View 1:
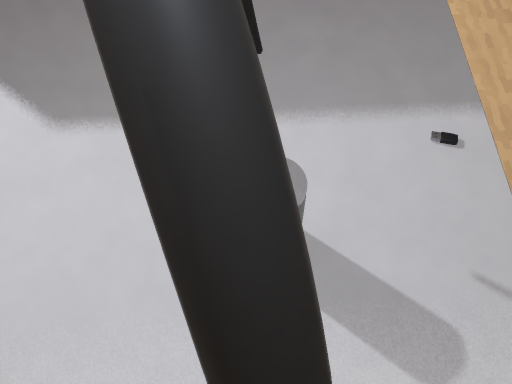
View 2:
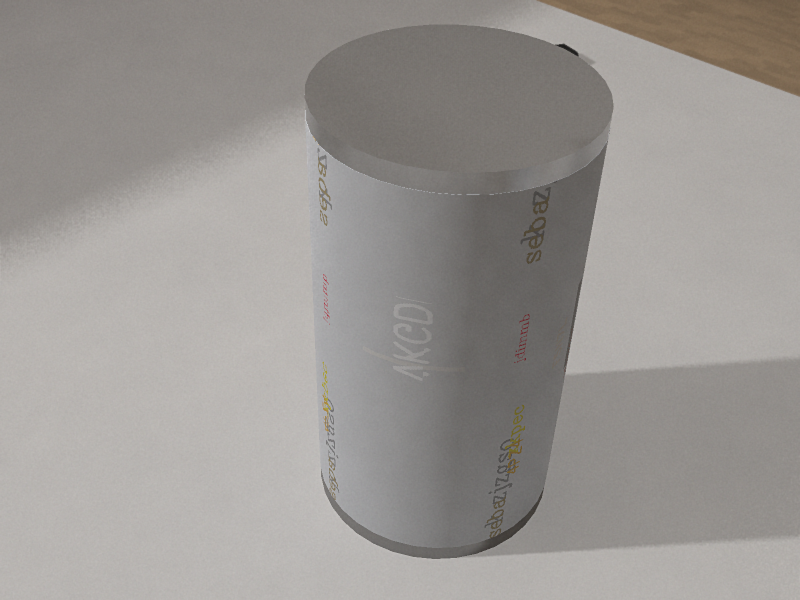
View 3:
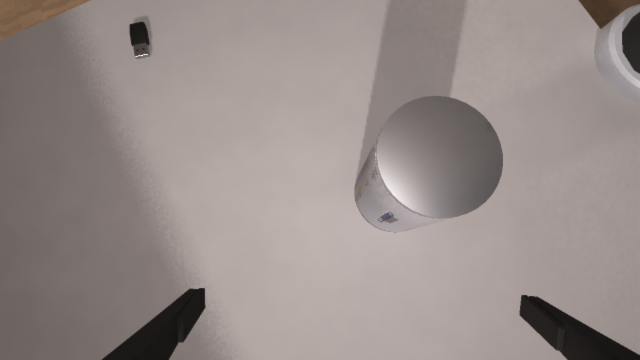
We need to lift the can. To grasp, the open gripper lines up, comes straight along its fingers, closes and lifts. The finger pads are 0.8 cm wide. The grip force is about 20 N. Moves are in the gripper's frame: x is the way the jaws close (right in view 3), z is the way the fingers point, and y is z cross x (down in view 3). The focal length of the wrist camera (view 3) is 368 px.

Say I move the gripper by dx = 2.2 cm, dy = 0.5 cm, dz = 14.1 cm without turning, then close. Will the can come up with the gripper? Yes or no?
No

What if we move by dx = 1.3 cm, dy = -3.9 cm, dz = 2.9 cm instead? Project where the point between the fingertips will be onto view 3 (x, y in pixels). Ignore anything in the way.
[389, 178]

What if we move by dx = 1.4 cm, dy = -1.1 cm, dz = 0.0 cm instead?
[403, 270]

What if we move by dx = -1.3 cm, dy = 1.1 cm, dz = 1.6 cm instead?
[323, 308]

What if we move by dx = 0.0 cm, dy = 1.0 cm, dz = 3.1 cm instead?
[353, 288]

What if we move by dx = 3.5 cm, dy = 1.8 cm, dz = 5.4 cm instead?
[419, 286]

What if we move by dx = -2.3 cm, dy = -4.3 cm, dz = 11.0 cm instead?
[309, 153]

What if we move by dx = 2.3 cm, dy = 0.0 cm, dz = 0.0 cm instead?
[429, 302]
